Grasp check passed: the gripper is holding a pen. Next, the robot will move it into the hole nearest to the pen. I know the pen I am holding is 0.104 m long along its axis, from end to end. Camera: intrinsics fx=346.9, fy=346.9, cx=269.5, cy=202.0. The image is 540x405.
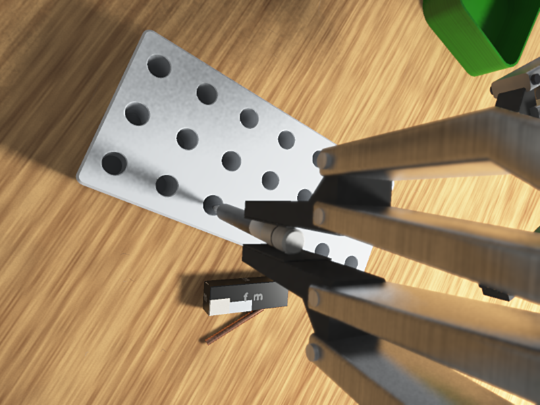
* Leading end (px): x=212, y=206
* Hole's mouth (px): x=212, y=205
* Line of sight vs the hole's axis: 18°
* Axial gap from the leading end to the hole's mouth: 0.000 m
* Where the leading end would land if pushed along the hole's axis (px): x=212, y=206
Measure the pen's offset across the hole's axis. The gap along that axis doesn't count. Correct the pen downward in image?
No
